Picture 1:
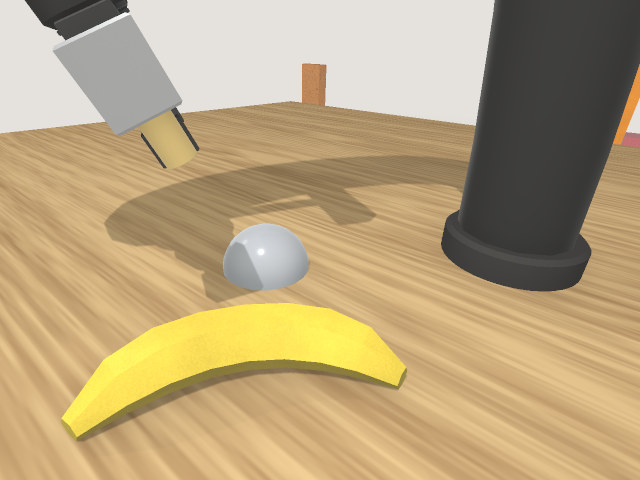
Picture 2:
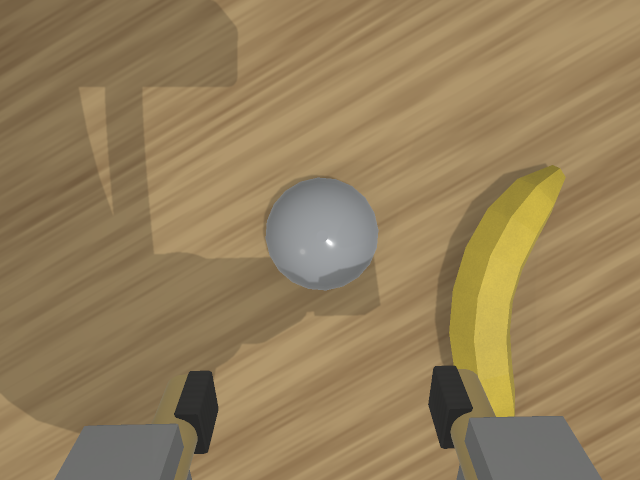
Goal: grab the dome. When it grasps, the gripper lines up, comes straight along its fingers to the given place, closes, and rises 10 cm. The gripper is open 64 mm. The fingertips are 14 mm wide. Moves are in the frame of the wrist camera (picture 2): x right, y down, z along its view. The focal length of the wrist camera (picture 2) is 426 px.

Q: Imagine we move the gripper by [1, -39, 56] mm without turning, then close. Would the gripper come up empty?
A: Yes

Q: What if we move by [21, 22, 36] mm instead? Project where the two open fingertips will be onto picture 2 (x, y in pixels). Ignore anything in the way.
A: [294, 414] and [461, 411]

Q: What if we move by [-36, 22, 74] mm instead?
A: [177, 380] and [313, 377]

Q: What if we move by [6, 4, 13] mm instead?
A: [242, 388] and [436, 384]

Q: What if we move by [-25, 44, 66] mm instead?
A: [196, 434] and [337, 431]
